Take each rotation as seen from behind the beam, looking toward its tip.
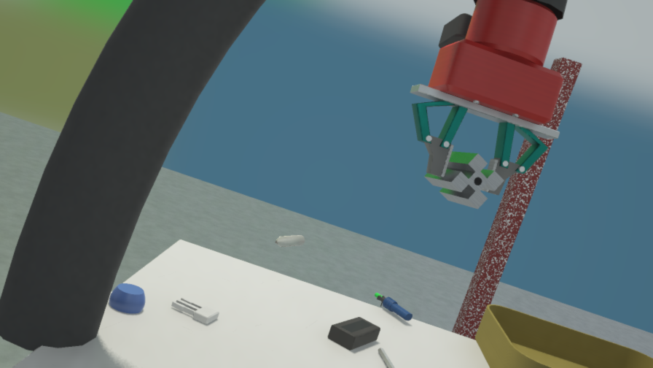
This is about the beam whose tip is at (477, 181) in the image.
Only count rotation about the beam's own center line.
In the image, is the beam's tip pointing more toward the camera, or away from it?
Toward

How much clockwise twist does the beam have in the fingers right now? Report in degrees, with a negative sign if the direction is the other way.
-26.6

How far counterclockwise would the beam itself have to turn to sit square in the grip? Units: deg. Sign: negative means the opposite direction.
-26.6
